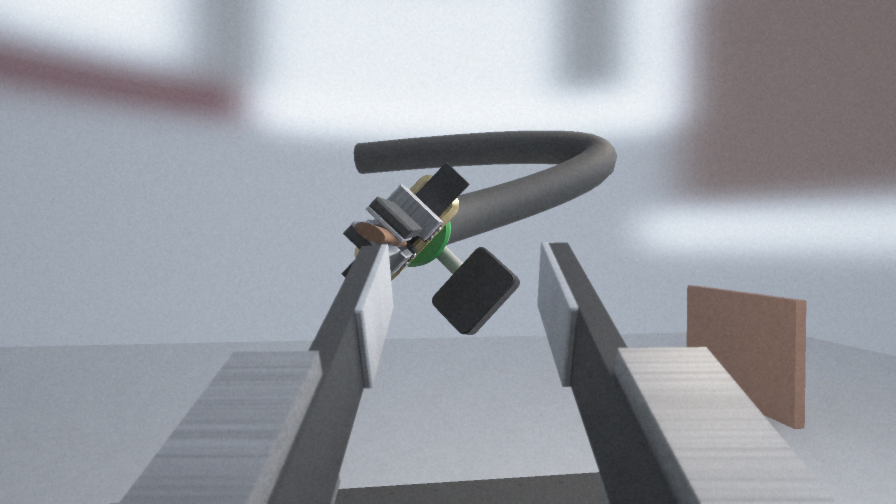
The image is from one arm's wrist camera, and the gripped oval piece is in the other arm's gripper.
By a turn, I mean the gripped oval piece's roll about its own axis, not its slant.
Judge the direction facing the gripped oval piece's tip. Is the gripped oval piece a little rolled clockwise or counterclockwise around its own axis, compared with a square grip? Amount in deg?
counterclockwise, 18 deg
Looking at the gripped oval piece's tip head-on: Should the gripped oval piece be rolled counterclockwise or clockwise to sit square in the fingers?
clockwise
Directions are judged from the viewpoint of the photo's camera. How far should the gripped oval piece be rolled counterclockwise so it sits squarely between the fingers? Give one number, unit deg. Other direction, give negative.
-18
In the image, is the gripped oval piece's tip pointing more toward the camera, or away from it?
toward
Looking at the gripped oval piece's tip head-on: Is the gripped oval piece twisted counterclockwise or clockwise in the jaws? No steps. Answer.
counterclockwise
